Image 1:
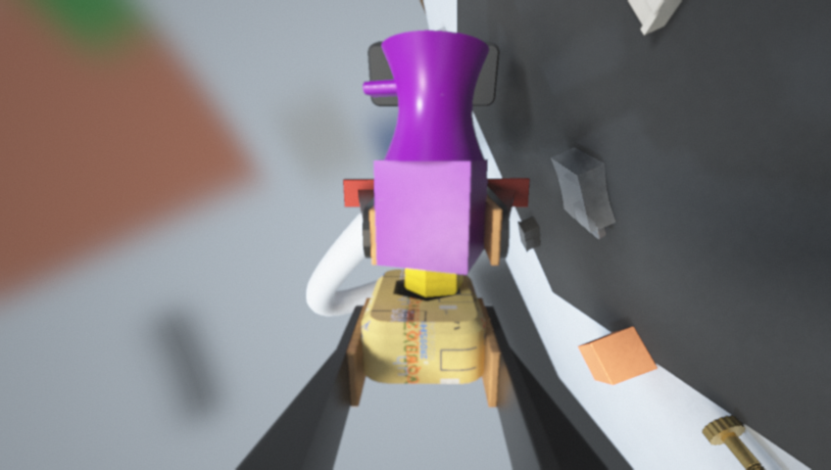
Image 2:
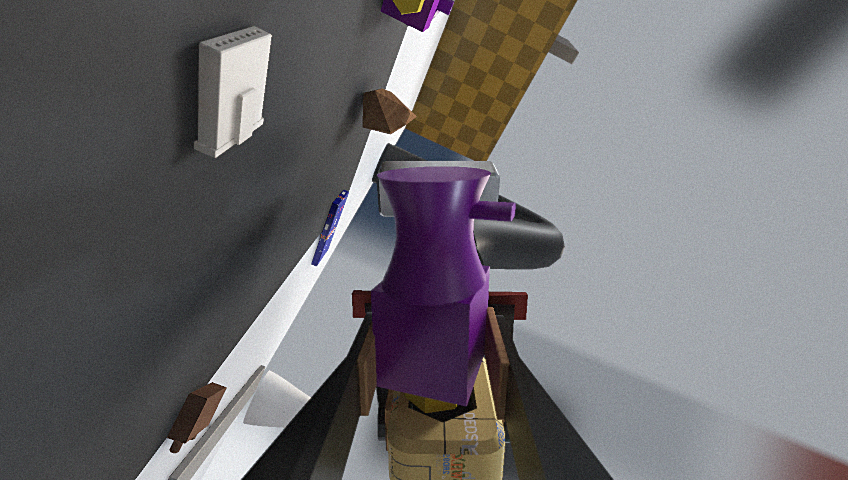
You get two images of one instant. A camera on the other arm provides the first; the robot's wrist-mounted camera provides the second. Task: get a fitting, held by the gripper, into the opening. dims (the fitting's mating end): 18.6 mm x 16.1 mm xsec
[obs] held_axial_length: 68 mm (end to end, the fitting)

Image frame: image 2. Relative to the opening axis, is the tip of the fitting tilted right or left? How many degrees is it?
0°
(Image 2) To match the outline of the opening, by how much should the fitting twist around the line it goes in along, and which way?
Anticlockwise, 18°.
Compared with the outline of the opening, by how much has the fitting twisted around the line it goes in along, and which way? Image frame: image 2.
Clockwise, 18°.
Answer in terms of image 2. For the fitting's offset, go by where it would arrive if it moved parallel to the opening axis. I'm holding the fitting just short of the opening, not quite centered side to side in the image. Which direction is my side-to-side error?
Leftward.
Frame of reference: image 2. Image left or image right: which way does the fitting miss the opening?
Image left
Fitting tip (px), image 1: (434, 286)
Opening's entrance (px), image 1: (426, 287)
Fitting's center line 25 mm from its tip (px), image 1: (435, 207)
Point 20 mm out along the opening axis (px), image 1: (426, 224)
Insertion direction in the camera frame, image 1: [0.01, 0.97, 0.23]
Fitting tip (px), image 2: (434, 394)
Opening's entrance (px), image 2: (442, 394)
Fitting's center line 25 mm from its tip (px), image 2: (434, 322)
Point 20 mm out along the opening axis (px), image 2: (443, 337)
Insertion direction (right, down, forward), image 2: [-0.01, 0.96, 0.29]
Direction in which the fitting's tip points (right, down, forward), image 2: [0.00, 0.96, 0.29]
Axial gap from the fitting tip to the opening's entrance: 0.2 mm
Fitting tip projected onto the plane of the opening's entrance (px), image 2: (434, 394)
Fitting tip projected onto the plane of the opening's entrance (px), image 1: (434, 287)
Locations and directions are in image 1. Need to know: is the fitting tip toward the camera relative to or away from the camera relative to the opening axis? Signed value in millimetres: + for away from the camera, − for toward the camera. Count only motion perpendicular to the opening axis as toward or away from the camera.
0.0
